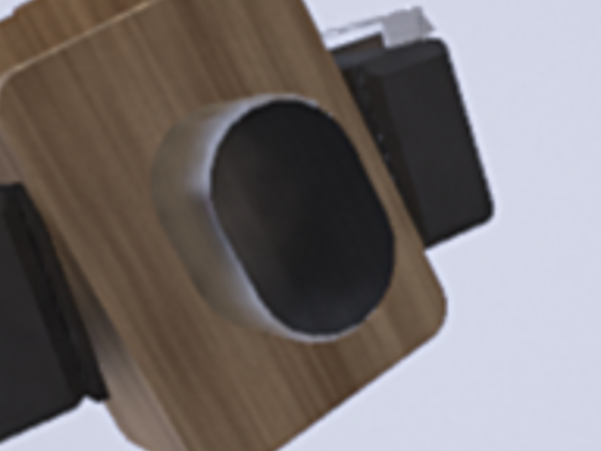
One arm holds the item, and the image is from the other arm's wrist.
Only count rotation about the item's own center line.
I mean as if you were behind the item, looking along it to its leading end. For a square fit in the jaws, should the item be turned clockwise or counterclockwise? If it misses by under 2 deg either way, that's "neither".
counterclockwise

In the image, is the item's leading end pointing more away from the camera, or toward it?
toward

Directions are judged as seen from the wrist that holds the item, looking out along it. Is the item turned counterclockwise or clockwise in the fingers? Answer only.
clockwise

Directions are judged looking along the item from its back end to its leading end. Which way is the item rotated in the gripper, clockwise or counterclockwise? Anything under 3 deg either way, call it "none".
clockwise

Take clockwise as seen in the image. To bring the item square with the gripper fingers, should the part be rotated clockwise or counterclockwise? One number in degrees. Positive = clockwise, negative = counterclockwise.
9
